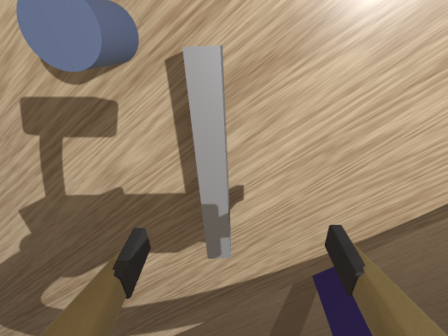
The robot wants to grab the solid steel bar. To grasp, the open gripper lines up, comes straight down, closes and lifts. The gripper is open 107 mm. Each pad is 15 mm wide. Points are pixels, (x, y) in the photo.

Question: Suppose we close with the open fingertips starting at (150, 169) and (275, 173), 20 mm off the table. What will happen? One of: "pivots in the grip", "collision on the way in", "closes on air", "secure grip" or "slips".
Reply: secure grip
